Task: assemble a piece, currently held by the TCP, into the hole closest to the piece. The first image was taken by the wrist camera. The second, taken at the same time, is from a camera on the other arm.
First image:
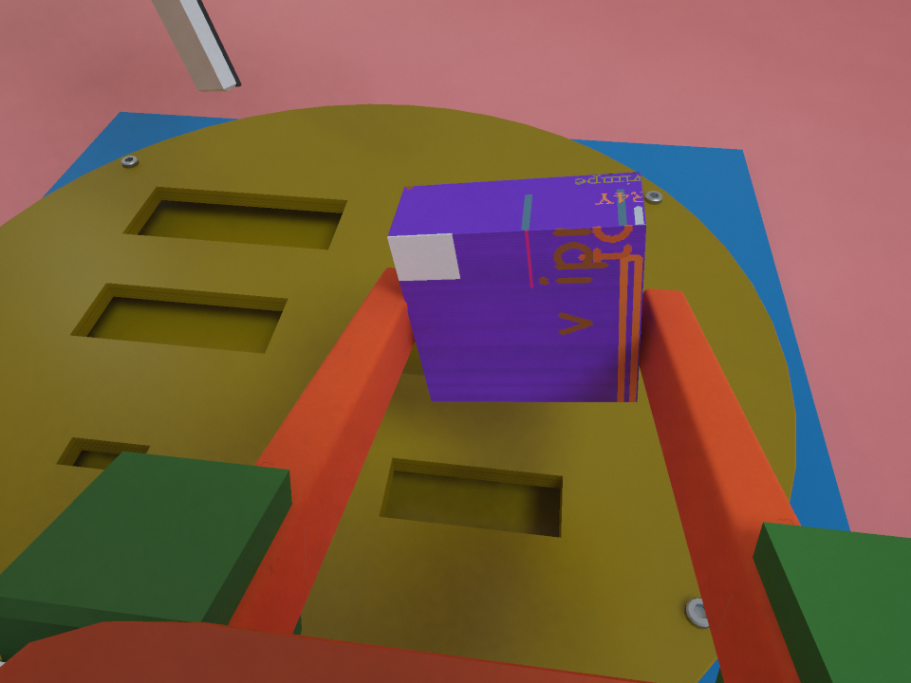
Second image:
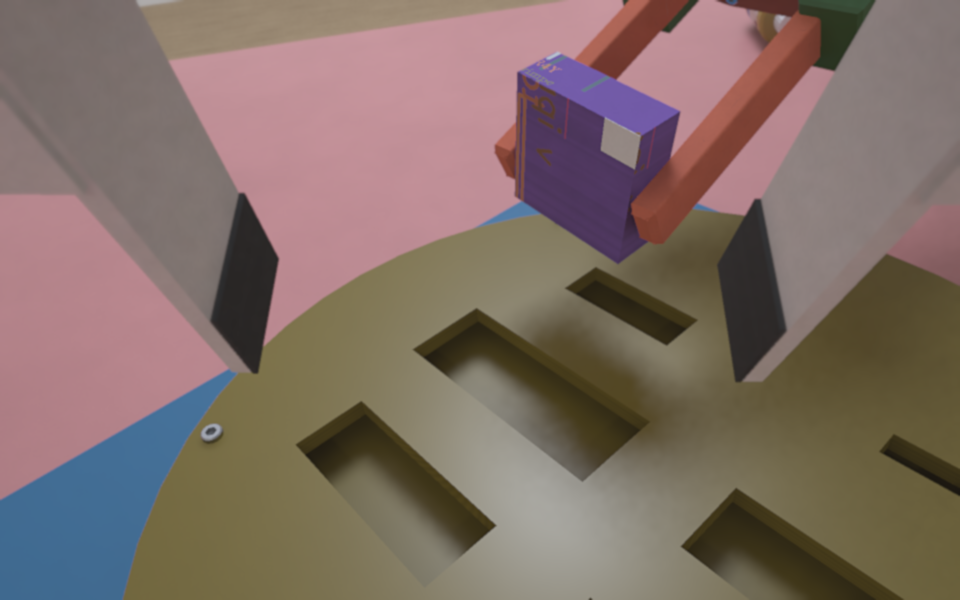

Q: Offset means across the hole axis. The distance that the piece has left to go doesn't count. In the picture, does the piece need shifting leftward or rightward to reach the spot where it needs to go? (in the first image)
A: It needs shifting leftward.

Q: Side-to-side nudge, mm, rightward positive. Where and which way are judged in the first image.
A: -11.8 mm

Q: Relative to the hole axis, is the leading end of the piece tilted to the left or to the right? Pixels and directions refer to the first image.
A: right

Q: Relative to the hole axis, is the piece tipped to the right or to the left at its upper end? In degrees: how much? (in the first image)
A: left, 8.5°

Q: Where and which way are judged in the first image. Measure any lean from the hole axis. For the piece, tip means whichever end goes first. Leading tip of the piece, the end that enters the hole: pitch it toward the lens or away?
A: Away

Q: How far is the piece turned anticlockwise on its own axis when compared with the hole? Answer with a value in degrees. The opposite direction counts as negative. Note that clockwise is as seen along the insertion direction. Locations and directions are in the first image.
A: 0.0

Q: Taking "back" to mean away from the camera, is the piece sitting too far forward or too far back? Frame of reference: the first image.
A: too far back

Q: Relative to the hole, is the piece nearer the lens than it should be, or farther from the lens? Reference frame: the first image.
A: Farther
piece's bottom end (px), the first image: (533, 374)
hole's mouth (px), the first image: (472, 495)
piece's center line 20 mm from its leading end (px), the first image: (526, 304)
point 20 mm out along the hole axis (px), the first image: (473, 450)
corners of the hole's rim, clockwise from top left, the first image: (392, 457), (562, 475), (561, 537), (378, 516)
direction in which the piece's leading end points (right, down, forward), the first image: [0.15, 0.71, 0.69]
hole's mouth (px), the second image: (628, 303)
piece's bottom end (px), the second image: (581, 217)
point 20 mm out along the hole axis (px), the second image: (631, 255)
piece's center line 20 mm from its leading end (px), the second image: (587, 163)
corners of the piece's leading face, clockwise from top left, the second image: (514, 196), (549, 175), (652, 239), (617, 264)
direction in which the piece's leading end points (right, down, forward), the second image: [0.02, 0.67, 0.74]
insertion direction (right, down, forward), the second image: [0.09, 0.76, 0.64]
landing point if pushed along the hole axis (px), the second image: (580, 304)
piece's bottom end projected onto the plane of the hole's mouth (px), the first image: (522, 462)

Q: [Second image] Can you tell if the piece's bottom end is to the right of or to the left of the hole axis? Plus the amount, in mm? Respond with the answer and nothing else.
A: left, 15.9 mm

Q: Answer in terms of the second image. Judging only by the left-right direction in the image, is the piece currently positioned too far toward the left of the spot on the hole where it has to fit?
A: Yes
